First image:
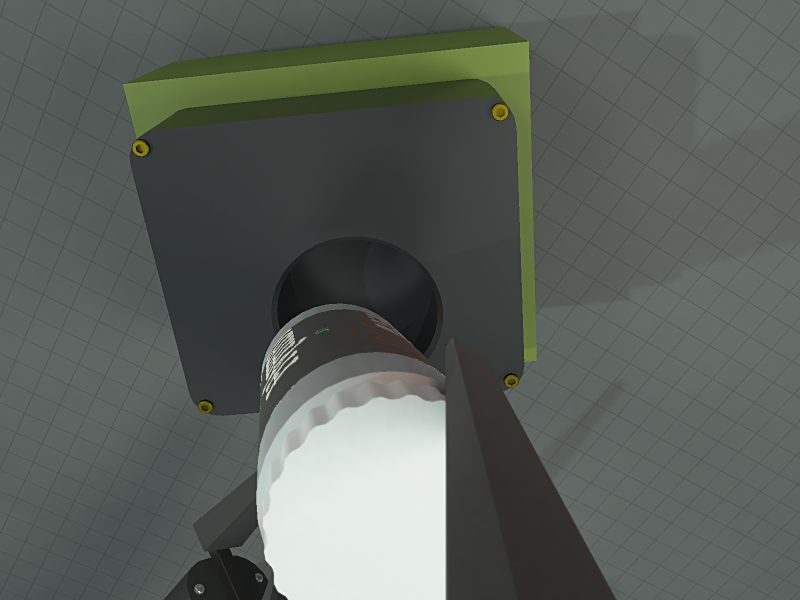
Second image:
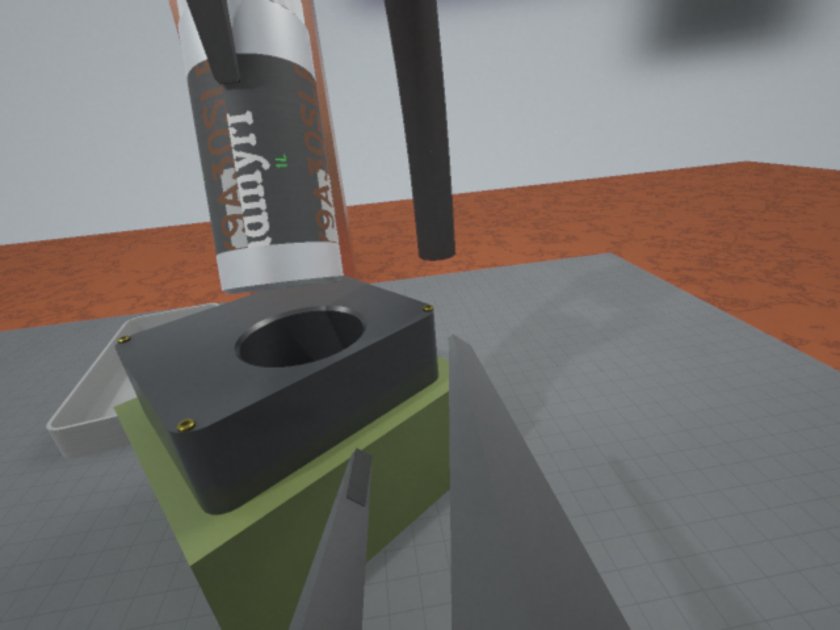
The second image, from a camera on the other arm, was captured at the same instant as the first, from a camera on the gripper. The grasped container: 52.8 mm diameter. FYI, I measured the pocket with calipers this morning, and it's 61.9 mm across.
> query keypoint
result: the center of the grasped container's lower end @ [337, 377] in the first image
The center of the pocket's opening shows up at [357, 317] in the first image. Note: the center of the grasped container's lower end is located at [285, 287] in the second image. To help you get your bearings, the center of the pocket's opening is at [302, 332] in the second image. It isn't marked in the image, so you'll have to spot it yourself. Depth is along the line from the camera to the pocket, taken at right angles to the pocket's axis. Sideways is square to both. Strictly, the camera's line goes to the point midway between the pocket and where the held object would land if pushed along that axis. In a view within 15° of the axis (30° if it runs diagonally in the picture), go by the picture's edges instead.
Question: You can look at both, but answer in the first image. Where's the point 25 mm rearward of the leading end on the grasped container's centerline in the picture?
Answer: [344, 394]
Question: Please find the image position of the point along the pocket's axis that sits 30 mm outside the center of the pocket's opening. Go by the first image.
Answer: [352, 355]
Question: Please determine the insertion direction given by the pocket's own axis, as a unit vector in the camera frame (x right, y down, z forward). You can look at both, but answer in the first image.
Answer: [0.00, -0.42, 0.91]
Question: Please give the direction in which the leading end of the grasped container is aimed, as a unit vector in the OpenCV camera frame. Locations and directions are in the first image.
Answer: [-0.18, -0.12, 0.98]
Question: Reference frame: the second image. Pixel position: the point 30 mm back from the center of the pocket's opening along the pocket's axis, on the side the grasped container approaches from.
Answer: [289, 277]
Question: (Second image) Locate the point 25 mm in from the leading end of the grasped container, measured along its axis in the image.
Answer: [277, 232]
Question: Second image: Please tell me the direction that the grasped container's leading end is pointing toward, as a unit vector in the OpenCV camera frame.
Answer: [0.12, 0.99, 0.09]
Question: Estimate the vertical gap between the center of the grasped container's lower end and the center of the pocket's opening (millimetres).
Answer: 28.9 mm
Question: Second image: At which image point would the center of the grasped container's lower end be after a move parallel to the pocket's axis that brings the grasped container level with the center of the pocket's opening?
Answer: [299, 342]
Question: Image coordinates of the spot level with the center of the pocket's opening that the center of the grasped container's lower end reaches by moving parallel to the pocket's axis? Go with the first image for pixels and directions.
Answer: [343, 338]
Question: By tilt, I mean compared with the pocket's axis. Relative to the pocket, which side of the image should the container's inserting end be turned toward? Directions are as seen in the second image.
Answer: Right
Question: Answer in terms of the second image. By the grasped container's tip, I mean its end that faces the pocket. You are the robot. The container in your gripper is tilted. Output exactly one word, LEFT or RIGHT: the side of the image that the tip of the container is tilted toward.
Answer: LEFT
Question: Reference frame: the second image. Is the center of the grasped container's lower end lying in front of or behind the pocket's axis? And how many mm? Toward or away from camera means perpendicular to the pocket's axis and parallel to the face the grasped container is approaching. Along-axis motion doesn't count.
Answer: in front, 10.5 mm
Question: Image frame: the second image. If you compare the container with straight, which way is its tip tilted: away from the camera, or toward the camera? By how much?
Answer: Toward the camera, 20 degrees
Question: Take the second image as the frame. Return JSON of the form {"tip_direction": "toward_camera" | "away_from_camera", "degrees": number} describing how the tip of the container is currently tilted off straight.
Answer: {"tip_direction": "toward_camera", "degrees": 20}
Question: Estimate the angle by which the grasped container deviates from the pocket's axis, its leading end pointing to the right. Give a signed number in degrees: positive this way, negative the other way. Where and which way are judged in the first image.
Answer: -8
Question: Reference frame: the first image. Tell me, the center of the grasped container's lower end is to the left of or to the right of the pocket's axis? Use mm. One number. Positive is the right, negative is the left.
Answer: -4.3
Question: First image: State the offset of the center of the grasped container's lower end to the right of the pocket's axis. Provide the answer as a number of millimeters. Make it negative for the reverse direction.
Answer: -4.3
